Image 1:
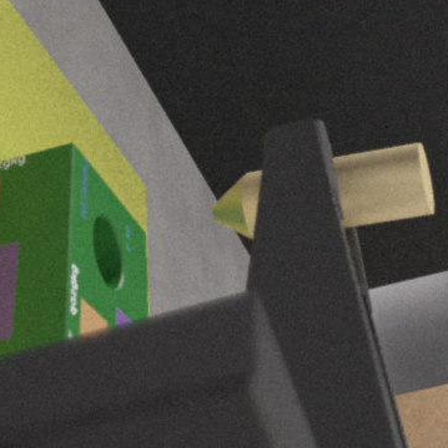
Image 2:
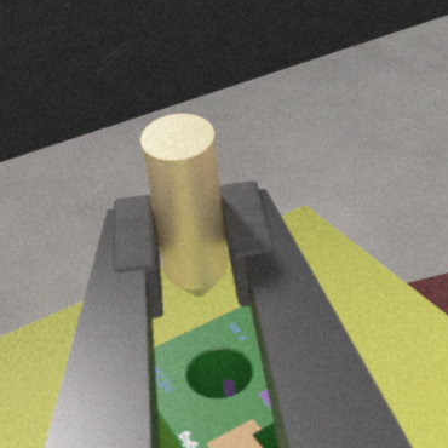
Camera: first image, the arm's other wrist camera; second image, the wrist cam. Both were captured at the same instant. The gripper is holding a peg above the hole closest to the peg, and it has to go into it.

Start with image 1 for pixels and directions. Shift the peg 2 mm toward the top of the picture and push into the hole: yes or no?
No. That move goes the wrong way. Swing the peg's tail end 4.4 degrees toward the top of the picture and 7.1 degrees further from the camera, pivoting on its leading end. Move the peg 2 mm toward the bottom of the picture. Then push it straight in.
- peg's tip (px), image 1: (215, 213)
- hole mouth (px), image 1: (109, 252)
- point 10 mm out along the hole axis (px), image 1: (159, 239)
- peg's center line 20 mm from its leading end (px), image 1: (317, 196)
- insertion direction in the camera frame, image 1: [-0.96, 0.25, 0.09]
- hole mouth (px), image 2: (219, 371)
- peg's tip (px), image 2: (199, 291)
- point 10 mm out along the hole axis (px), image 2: (215, 336)
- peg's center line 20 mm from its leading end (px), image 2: (189, 219)
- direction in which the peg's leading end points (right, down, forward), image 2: [0.11, 0.79, 0.60]
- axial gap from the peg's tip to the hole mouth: 22 mm
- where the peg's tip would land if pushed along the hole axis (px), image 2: (209, 369)
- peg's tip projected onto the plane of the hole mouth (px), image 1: (106, 240)
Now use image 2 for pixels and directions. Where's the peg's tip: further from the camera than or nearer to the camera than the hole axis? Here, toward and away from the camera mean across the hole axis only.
further
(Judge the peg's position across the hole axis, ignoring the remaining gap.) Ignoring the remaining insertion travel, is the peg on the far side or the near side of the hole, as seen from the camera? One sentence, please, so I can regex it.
It is on the far side.
